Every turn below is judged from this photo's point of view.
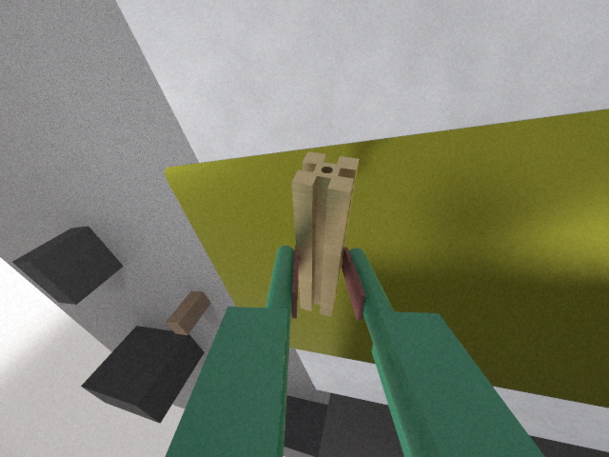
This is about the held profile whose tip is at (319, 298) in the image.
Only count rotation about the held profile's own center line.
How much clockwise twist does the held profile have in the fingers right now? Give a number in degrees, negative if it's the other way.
16
